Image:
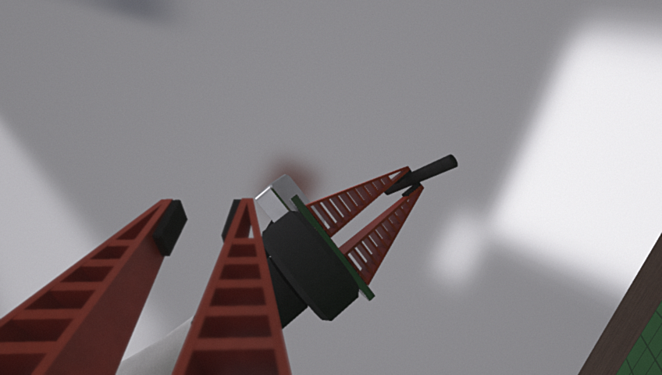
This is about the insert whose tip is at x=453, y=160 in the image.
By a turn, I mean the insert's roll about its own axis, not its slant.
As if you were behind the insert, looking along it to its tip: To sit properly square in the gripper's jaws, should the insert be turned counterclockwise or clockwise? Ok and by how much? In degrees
8° clockwise

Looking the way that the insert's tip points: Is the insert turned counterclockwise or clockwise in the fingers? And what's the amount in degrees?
8° counterclockwise
